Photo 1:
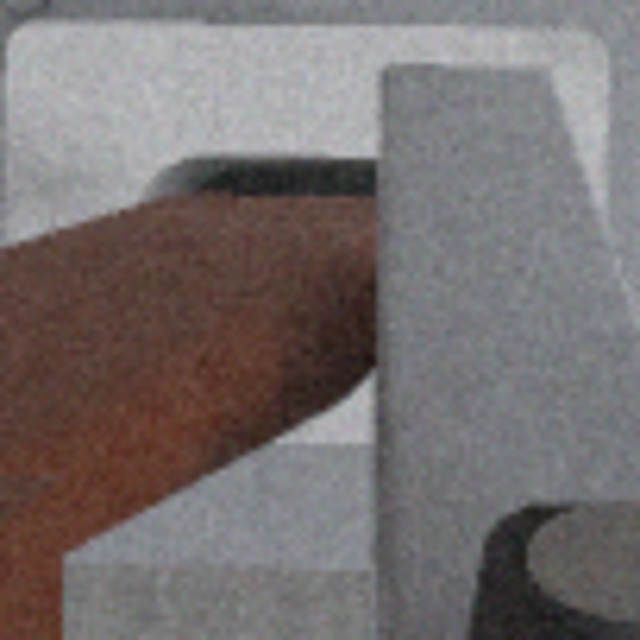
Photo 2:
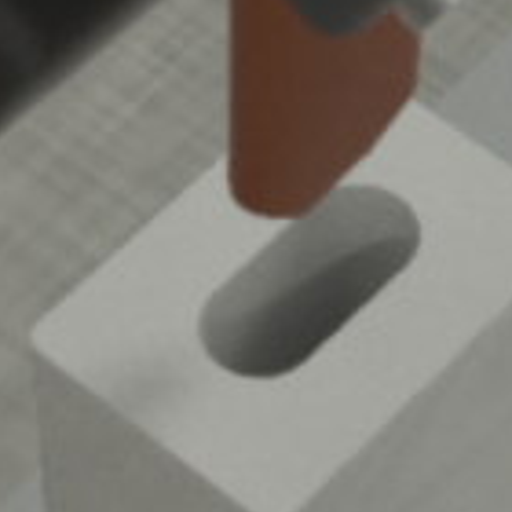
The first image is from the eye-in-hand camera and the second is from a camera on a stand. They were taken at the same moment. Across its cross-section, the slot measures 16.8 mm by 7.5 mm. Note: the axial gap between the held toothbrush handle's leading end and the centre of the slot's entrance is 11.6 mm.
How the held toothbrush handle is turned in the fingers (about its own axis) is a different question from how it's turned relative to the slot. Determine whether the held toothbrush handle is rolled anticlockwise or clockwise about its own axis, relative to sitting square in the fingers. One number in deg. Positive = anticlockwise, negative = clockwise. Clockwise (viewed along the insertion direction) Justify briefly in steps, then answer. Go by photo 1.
Across its leading end, its midline runs from [294, 276] to [294, 212]
Square in the fingers, that would run from [294, 276] to [294, 212]
So it's rolled about 0°
=> 0

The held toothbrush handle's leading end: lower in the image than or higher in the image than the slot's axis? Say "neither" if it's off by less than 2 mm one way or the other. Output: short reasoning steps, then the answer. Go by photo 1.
Leading end at [294, 244], slot at [302, 233]
Gap along the axis ≈ 11.6 mm
Pushed straight in, it lands at [303, 242]
Its miss has a component of 8.9 px toward the bottom of the picture
Scale that way ≈ 20.61 px/mm
Offset = 8.9 / 20.61 = 0.4 mm
=> neither

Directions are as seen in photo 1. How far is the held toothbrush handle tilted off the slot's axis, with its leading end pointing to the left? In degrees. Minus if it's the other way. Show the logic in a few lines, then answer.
Leading end at [294, 244]
50 mm back along its center line: [124, 347]
If it were straight, that would be at [229, 259]
The difference has a component of 105.7 px to the left
At about 34.43 px/mm, that's 105.7 / 34.43 = 3.1 mm
Its back end leans asin(3.1 / 50) = 4° that way, so its leading end points to the right
=> -4

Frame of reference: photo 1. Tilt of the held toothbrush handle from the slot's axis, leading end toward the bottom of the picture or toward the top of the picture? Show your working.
Leading end at [294, 244]
50 mm back along its center line: [124, 347]
If it were straight, that would be at [229, 259]
The difference has a component of 89.0 px toward the bottom of the picture
At about 34.86 px/mm, that's 89.0 / 34.86 = 2.6 mm
Its back end leans asin(2.6 / 50) = 3° that way, so its leading end points toward the top of the picture
=> up

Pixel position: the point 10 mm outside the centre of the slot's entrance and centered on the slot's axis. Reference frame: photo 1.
[295, 234]

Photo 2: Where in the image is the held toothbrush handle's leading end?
[321, 168]

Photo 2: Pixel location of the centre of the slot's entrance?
[310, 279]

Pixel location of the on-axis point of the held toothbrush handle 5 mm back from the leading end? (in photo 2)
[323, 121]

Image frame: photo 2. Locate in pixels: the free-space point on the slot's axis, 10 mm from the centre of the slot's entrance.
[314, 181]

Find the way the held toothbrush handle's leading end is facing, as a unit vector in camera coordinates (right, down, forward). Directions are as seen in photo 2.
[-0.03, 0.49, 0.87]

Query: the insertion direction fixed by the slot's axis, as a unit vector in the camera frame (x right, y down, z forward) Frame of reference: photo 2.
[-0.03, 0.55, 0.83]

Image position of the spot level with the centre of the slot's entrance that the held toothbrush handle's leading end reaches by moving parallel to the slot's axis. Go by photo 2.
[316, 283]
